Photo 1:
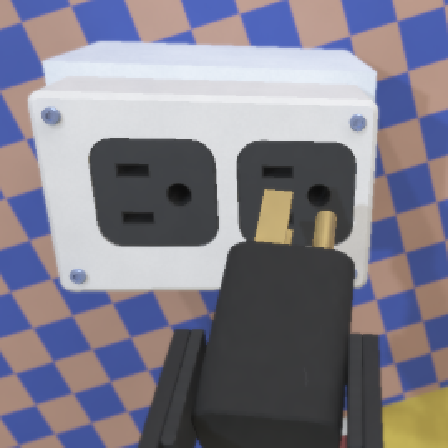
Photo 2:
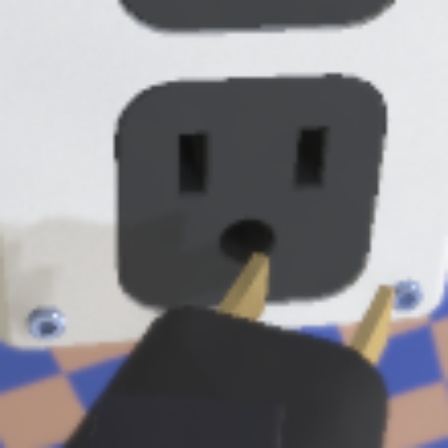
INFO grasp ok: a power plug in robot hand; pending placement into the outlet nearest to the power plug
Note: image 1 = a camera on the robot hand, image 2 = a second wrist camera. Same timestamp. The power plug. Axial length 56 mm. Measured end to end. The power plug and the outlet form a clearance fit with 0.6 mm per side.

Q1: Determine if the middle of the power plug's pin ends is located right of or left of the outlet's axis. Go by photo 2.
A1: right

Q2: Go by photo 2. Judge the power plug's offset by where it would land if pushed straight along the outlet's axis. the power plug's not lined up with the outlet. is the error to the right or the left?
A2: to the right

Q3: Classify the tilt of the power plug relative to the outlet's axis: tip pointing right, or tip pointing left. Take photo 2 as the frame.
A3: right

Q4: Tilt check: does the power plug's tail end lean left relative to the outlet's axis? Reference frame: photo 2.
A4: yes

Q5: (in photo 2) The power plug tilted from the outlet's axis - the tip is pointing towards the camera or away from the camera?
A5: away
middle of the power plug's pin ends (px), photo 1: (301, 213)
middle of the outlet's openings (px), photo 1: (297, 196)
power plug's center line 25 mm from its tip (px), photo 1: (288, 301)
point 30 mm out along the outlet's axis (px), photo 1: (303, 235)
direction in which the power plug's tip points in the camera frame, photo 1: [0.07, -0.83, 0.56]
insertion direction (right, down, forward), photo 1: [-0.12, -0.46, 0.88]
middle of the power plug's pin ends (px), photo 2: (317, 339)
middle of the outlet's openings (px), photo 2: (249, 200)
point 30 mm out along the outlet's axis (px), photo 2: (305, 394)
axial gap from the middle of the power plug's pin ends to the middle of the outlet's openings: 22.6 mm
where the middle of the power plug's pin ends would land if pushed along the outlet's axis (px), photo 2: (274, 198)
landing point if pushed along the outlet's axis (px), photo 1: (296, 186)

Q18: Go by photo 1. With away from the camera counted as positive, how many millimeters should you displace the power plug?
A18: 2.7 mm

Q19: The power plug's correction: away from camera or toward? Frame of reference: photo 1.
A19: Away from the camera.
